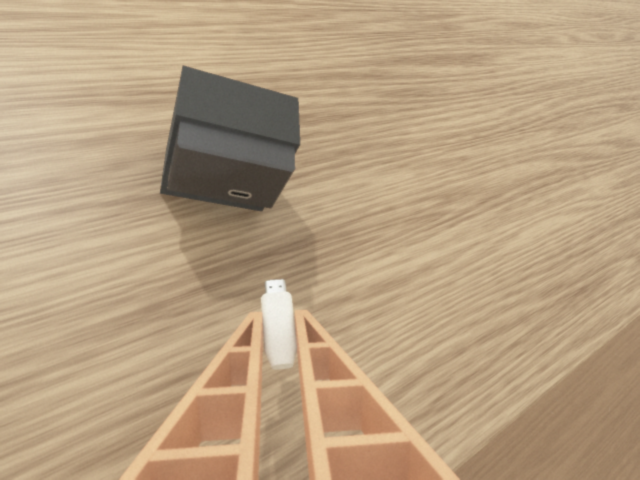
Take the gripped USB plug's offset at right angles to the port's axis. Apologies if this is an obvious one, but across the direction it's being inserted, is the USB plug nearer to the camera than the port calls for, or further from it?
nearer
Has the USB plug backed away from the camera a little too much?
No
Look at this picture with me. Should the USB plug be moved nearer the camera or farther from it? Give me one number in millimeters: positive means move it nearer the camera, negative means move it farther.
-4.7 mm
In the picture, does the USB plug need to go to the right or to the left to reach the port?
It needs to go to the left.
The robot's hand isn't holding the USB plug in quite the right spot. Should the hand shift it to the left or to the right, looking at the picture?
It should shift it to the left.
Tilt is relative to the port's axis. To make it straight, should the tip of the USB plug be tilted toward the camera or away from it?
The tip should be tilted 10° toward the camera.
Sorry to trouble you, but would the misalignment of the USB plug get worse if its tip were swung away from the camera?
Yes
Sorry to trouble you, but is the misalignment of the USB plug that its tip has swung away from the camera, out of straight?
Yes
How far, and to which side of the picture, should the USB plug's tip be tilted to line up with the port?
4° to the right
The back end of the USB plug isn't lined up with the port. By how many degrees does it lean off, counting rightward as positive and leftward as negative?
+4°
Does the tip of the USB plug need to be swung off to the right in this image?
Yes.
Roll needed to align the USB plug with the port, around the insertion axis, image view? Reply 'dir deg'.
cw 19
